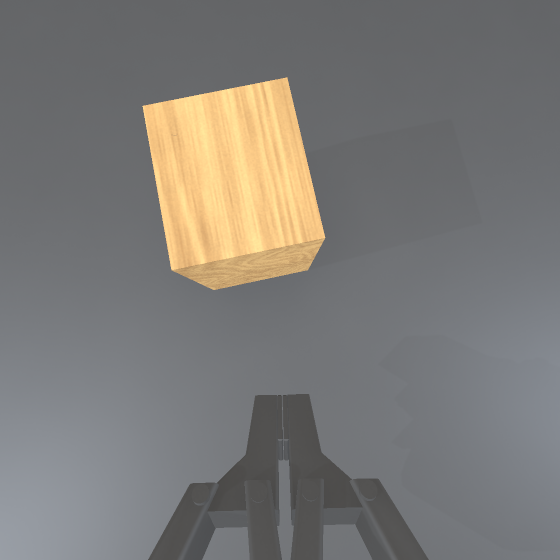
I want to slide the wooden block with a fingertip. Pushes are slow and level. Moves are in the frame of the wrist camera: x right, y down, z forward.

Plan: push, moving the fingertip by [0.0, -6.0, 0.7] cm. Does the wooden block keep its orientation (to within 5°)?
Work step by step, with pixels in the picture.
The push goes from [282, 406] to [283, 237].
In the picture, it goes mostly up.
The center of mass is at [242, 205]. Projected to the push's height, it's at [238, 192].
The push's line passes right of the center of mass.
Pushing up, right of the center of mass, turns it counterclockwise.
Answer: No.
